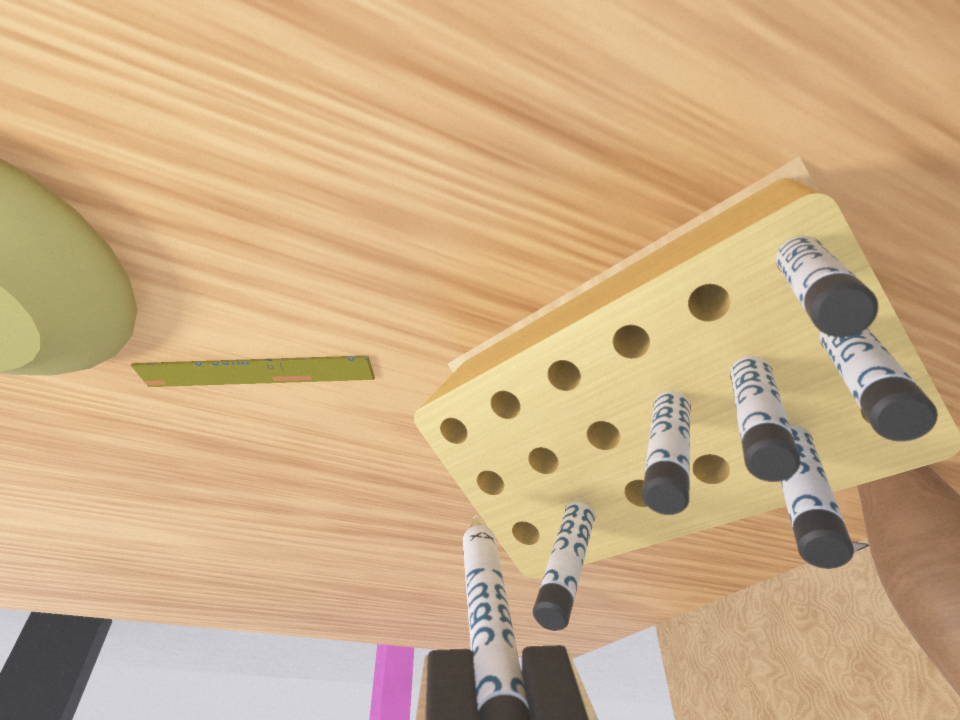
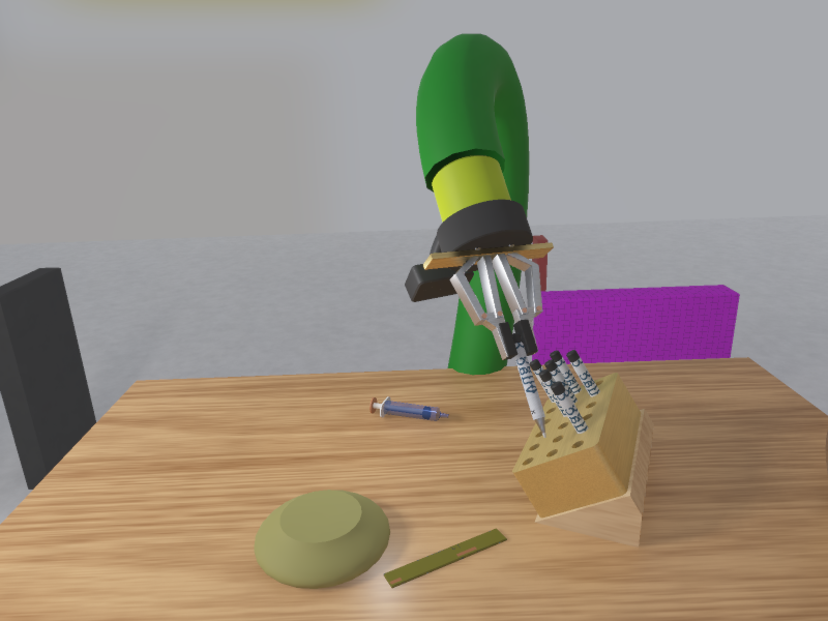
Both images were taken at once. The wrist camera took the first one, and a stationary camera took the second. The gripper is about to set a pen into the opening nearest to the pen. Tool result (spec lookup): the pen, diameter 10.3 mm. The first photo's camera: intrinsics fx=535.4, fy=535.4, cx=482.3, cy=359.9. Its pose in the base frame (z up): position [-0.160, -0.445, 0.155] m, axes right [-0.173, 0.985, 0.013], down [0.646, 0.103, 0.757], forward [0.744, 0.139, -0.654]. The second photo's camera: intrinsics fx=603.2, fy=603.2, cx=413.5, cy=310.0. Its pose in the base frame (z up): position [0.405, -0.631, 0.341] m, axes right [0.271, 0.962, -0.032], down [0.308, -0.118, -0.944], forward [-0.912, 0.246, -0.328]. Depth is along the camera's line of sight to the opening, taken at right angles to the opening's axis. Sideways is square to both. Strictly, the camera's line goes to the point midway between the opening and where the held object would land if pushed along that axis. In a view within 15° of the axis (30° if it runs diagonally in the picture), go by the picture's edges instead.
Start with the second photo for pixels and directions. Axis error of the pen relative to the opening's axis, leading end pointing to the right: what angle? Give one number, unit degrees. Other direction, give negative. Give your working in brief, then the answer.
Leading end at [545, 437]
50 mm back along its center line: [527, 379]
If it were straight, that would be at [514, 386]
The difference has a component of 14.9 px to the right
At about 1.2 px/mm, that's 14.9 / 1.2 = 12.4 mm
Its tail end leans asin(12.4 / 50) = 14° that way, so its leading end points to the left
=> -14
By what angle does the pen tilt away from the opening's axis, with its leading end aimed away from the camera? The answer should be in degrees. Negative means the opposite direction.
-23
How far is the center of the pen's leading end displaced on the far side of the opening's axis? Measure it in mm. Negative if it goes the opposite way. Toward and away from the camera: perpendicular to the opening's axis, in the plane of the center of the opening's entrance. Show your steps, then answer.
The second photo: leading end at [545, 437], opening at [552, 453]
The first photo: leading end at [475, 516], opening at [490, 482]
Let g be the gap along the axis, d the offset away from the second photo's camera, and s the offset to the right in the second photo
s ≈ 1.5 mm
In the second photo it looks 13.1 mm out along the axis: 0.93 g + 0.37 d = 13.1
In the first photo it looks 12.2 mm out along the axis: 0.65 g - 0.76 d + 0.06 s = 12.2
Solving: g = 15.2 mm, d = -2.9 mm
=> -2.9
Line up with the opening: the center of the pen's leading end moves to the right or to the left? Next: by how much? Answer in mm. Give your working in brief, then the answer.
Leading end at [545, 437], opening at [552, 453]
Gap along the axis ≈ 15.3 mm
Pushed straight in, it lands at [554, 453]
Its miss has a component of 1.8 px to the right
Scale that way ≈ 1.21 px/mm
Offset = 1.8 / 1.21 = 1.5 mm
=> 1.5 mm left
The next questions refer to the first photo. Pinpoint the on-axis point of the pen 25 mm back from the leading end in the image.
[481, 555]
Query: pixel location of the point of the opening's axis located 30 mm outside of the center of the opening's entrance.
[459, 536]
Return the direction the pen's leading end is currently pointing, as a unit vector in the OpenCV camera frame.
[-0.08, -0.18, 0.98]
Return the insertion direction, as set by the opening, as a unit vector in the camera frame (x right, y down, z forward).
[0.34, -0.38, 0.86]
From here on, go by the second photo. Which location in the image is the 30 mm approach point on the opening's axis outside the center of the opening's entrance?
[534, 422]
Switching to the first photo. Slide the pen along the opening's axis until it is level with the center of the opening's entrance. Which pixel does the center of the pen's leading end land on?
[490, 490]
